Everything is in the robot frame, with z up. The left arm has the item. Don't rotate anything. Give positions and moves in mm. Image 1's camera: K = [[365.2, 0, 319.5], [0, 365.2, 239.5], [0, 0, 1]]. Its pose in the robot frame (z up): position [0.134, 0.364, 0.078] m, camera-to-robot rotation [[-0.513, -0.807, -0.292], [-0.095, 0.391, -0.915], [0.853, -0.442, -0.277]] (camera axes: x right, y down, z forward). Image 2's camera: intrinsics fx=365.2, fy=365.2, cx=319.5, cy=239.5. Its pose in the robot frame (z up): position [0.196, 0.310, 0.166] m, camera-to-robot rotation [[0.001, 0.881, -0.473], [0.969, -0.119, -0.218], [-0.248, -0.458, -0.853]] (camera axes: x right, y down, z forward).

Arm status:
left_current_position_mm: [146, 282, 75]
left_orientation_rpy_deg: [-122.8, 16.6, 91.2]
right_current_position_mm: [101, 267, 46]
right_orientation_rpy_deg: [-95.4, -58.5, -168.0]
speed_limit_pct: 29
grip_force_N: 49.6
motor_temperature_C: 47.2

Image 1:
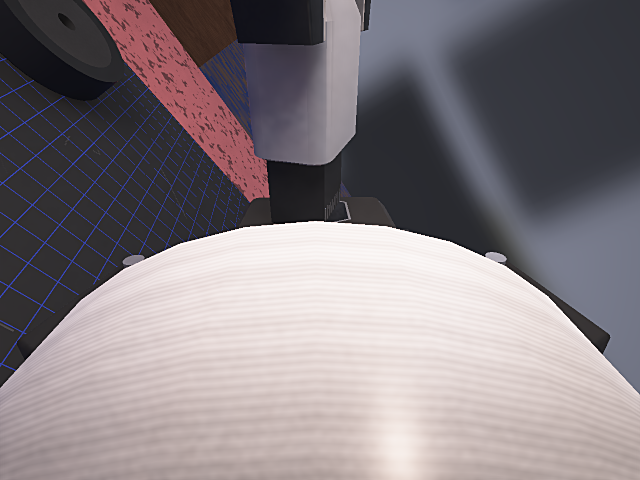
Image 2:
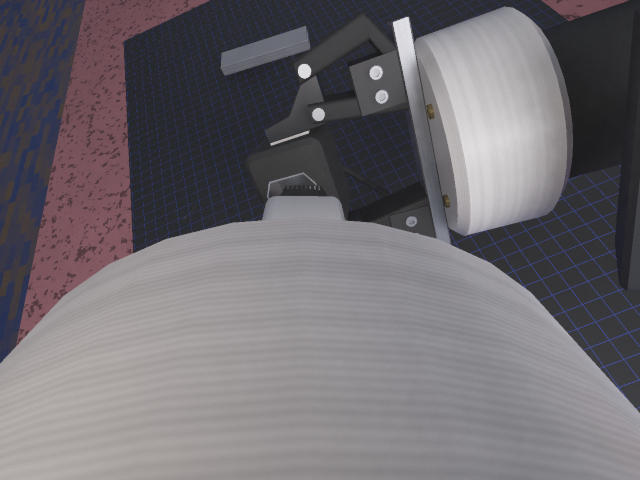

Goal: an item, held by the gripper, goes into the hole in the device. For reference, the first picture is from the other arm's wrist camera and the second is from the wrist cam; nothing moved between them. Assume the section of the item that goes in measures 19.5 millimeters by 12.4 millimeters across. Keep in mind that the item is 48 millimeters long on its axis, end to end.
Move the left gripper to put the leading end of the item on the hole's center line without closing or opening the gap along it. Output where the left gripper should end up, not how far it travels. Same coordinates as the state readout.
[144, 278, 78]

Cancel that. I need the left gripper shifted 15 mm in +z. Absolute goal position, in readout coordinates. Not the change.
[146, 282, 90]
